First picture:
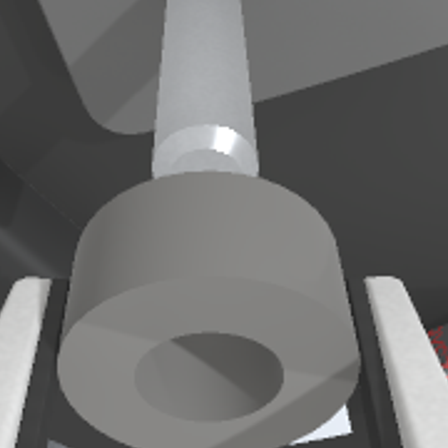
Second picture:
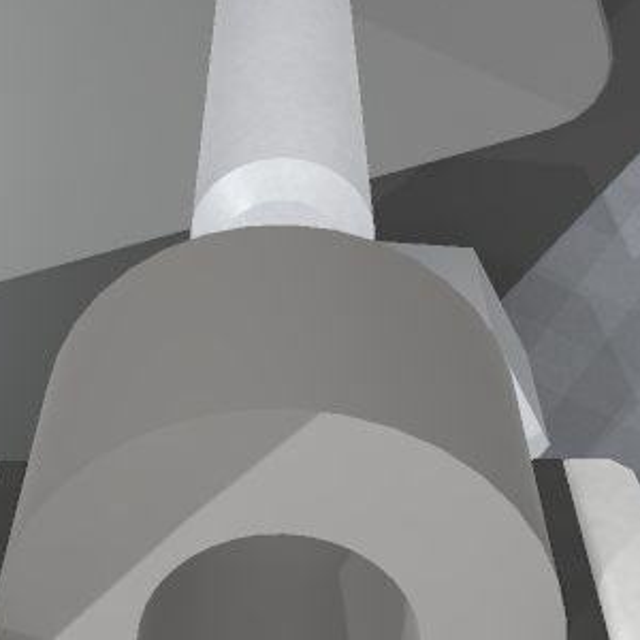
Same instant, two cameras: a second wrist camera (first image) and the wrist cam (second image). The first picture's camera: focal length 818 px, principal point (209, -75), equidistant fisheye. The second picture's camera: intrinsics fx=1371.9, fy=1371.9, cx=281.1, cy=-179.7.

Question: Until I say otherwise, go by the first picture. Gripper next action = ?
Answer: It's lined up and straight, so guide it straight on.
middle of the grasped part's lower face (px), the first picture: (206, 271)
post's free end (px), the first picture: (205, 178)
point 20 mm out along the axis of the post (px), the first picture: (206, 296)
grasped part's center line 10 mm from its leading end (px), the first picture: (208, 343)
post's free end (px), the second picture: (282, 256)
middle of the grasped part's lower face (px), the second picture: (281, 427)
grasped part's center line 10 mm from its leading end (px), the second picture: (279, 569)
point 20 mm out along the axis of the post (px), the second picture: (282, 477)
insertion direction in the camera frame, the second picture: [0.00, -0.30, 0.95]
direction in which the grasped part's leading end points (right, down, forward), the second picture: [0.01, -0.29, 0.96]
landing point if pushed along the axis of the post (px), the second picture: (281, 255)
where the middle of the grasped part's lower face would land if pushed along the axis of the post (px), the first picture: (205, 179)
